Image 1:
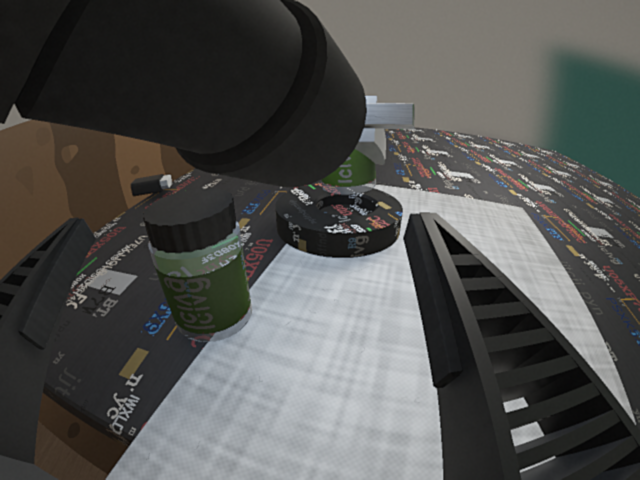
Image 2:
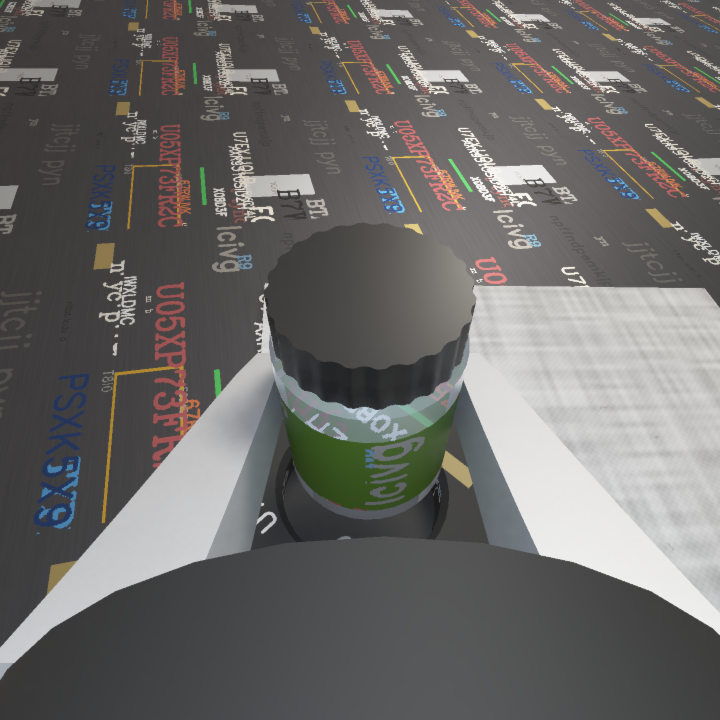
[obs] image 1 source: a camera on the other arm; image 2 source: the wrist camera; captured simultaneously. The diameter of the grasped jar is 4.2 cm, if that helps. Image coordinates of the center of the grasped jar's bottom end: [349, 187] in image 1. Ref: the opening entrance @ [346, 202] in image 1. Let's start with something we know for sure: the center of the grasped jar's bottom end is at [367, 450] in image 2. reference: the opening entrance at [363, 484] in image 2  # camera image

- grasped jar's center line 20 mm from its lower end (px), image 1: [347, 162]
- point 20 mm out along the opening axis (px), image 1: [347, 178]
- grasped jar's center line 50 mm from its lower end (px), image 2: [369, 331]
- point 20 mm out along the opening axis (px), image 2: [370, 448]
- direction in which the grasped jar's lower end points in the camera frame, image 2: [0.00, 0.63, 0.77]
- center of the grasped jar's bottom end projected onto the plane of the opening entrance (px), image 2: [363, 469]
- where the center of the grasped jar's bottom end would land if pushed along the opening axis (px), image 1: [348, 200]
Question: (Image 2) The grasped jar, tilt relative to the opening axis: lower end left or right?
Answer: right
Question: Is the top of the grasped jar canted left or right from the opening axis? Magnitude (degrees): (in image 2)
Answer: left, 5°
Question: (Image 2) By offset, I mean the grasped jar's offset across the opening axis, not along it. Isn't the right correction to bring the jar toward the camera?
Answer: Yes
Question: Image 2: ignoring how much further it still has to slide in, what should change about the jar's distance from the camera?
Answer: make it closer
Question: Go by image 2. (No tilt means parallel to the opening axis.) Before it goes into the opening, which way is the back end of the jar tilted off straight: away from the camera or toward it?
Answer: The back end is tilted 3° toward the camera.
